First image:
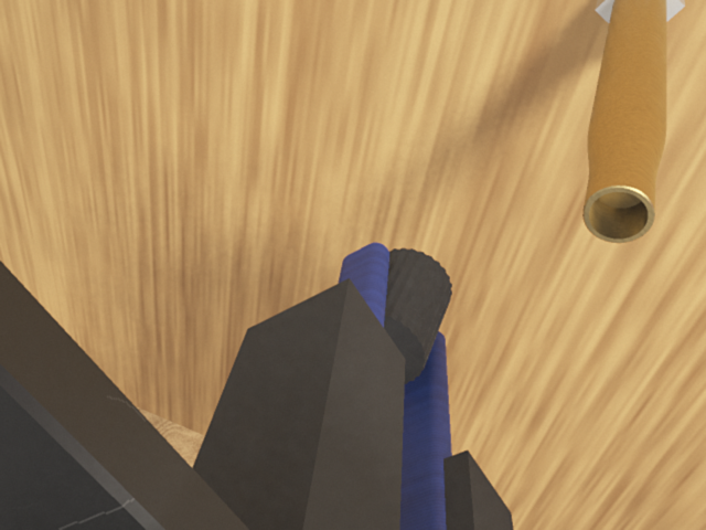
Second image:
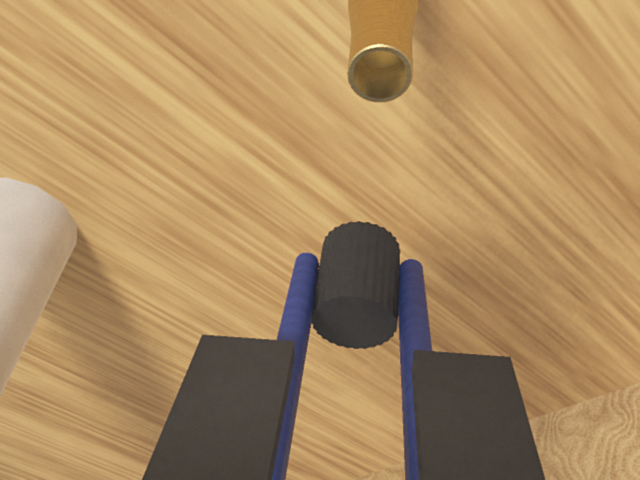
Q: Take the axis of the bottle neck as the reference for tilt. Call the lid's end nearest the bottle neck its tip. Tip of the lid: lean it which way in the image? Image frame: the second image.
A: Left
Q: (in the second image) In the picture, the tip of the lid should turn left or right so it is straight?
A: left
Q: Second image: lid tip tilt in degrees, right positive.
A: 2
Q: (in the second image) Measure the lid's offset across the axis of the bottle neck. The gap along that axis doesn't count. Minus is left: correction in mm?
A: 1.9 mm
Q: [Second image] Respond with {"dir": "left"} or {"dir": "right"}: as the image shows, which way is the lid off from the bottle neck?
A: {"dir": "left"}
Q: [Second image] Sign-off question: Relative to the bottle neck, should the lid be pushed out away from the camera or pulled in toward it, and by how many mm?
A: In toward the camera, 41.2 mm
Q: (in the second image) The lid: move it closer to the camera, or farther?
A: Closer
